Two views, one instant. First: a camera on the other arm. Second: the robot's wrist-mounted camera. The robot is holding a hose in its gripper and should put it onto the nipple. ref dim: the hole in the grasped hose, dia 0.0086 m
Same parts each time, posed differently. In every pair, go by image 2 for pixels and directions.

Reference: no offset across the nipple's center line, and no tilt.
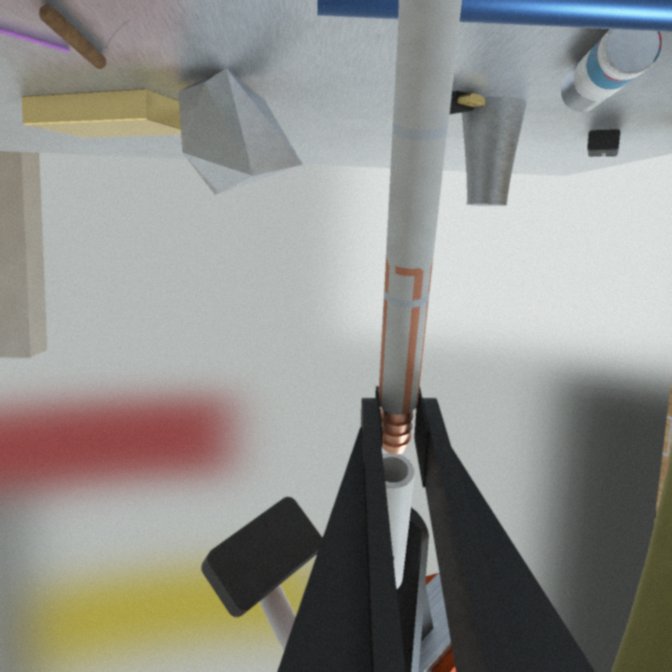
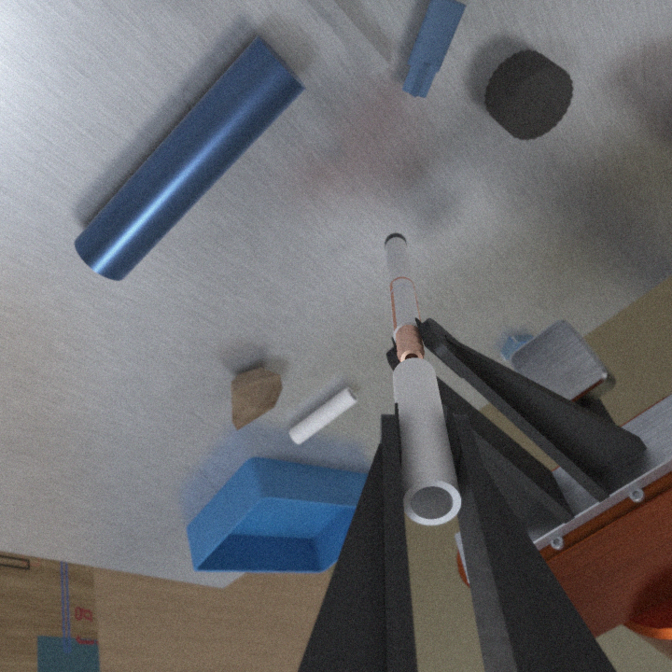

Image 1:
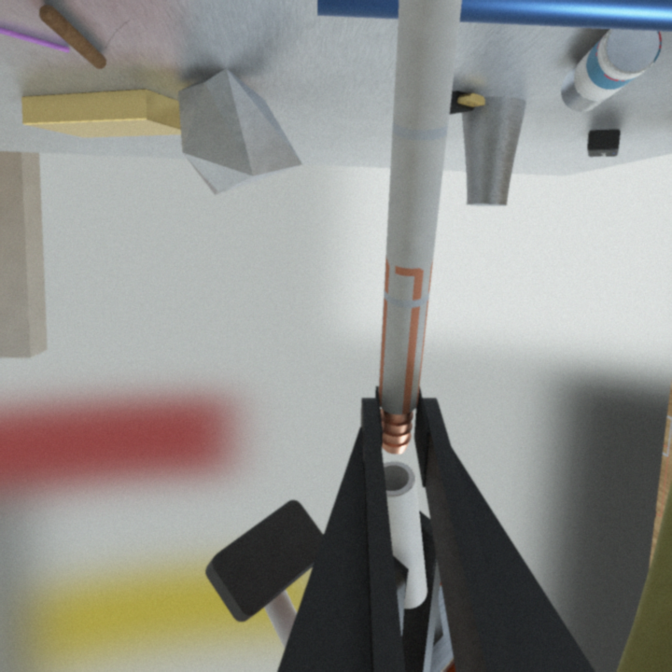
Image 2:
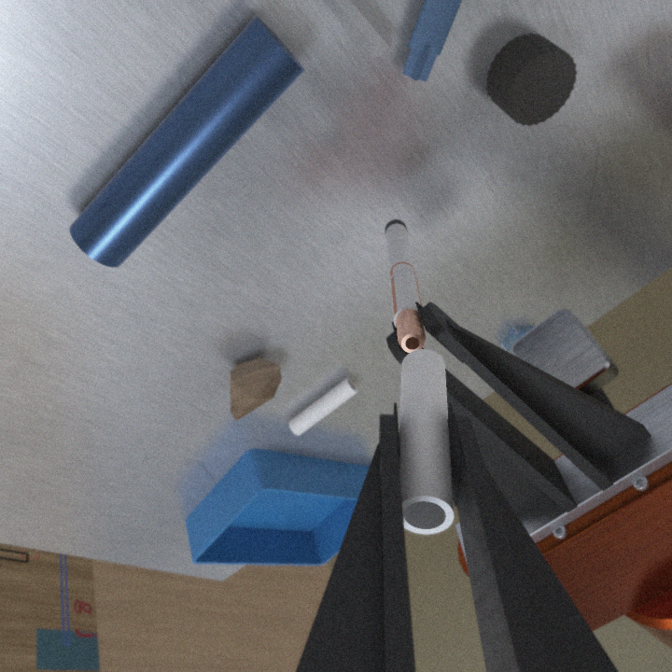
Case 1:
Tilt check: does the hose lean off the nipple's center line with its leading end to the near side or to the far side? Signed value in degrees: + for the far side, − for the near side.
-7

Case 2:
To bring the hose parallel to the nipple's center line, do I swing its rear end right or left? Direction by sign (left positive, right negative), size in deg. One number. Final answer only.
-5
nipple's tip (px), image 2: (412, 343)

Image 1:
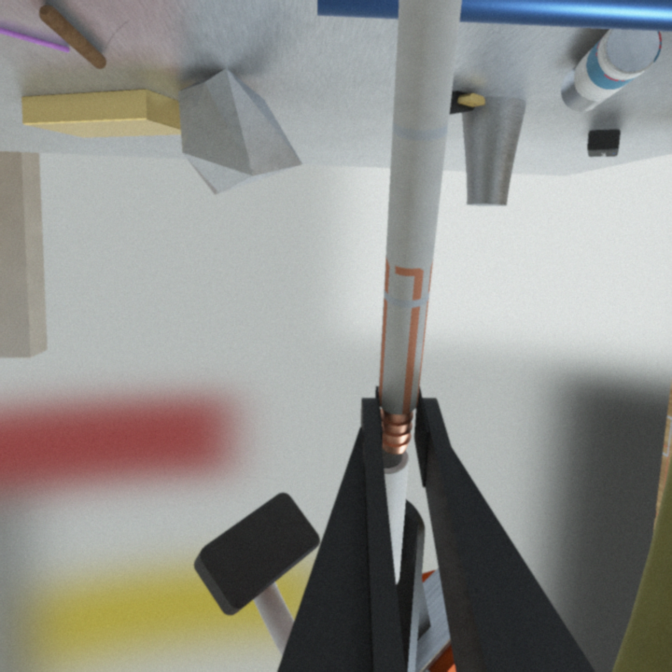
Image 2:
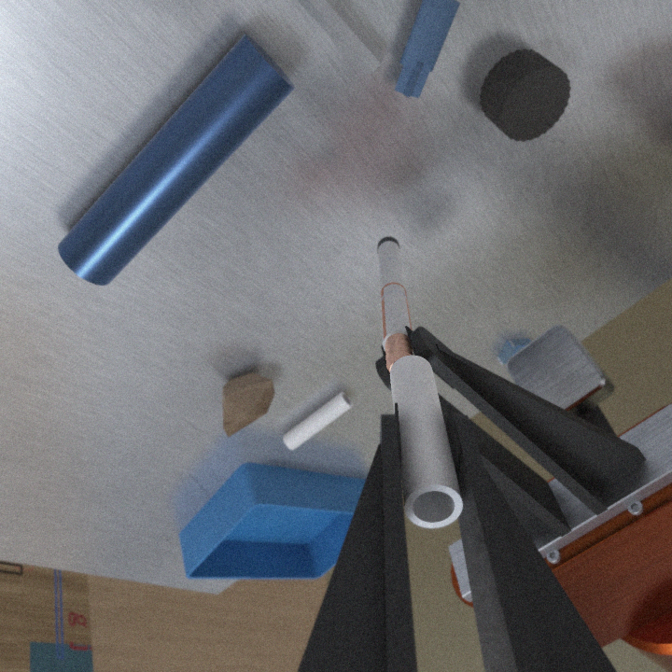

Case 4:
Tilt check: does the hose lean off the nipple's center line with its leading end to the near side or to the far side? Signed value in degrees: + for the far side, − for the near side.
-2

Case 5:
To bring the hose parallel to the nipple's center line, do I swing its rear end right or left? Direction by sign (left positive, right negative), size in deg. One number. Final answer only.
1
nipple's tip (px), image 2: (401, 369)
